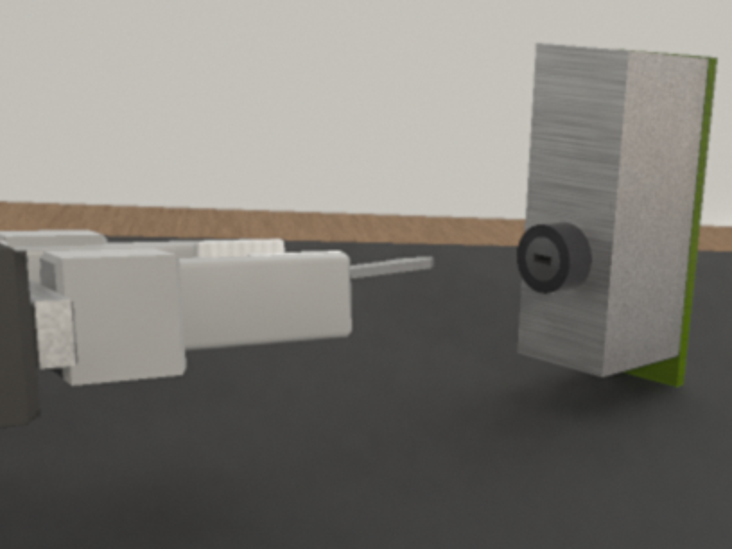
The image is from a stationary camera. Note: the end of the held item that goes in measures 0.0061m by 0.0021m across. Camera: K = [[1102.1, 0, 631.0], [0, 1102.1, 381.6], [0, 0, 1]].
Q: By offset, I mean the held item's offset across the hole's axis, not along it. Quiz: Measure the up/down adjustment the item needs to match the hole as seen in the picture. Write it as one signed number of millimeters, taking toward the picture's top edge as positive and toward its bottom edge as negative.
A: -3.1 mm

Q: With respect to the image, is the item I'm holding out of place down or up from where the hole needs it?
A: up

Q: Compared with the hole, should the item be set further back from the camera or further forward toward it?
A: Further forward

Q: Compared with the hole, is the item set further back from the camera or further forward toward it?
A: Further back

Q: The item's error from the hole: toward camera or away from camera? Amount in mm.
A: Away from camera, 1.9 mm.
